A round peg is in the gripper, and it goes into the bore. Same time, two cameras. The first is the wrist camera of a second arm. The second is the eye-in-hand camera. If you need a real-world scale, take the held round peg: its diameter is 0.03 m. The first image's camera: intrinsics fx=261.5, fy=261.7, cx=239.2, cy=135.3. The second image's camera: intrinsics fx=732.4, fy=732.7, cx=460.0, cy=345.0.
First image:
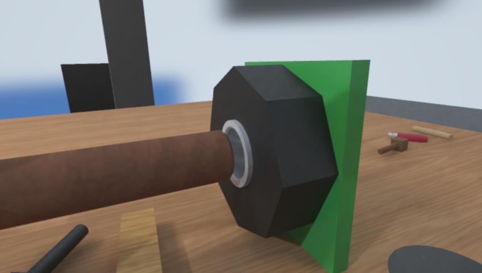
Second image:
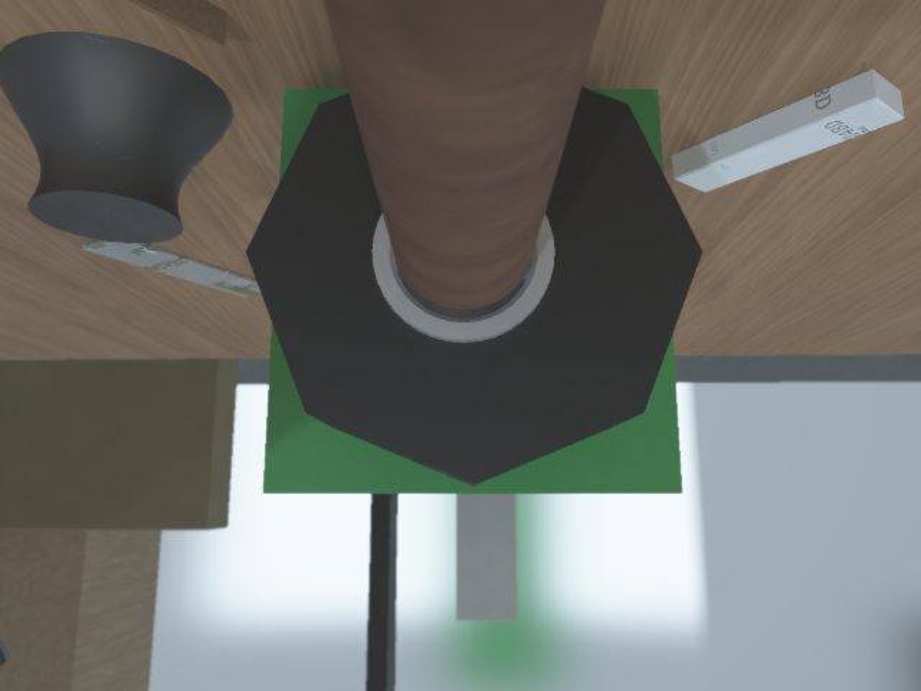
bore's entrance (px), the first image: (233, 153)
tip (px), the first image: (225, 154)
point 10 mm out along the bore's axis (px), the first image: (217, 156)
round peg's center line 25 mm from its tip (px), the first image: (183, 162)
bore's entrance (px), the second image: (463, 250)
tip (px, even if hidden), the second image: (463, 244)
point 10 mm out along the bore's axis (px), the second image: (463, 234)
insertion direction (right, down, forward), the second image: [0.00, 0.20, 0.98]
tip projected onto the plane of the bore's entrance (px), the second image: (463, 251)
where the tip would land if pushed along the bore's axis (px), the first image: (233, 153)
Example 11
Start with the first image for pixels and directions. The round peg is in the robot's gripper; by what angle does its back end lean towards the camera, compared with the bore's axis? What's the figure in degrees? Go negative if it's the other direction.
0
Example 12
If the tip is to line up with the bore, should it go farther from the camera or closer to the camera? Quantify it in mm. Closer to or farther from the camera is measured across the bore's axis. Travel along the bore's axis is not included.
0 mm
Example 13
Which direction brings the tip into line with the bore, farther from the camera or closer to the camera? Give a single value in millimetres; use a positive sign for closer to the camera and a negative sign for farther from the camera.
0
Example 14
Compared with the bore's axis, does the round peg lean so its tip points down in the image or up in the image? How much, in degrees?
0 degrees
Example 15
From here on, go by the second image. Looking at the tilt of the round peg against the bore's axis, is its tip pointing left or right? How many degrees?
0 degrees
